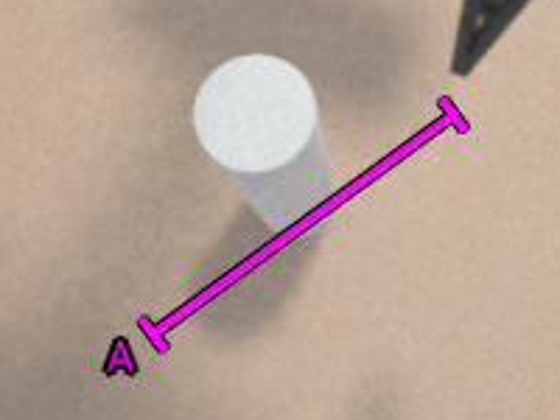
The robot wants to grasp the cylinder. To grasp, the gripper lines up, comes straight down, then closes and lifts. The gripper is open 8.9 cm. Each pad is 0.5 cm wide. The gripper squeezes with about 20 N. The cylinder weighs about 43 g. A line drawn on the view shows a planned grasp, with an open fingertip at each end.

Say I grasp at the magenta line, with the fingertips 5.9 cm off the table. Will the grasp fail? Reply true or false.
true
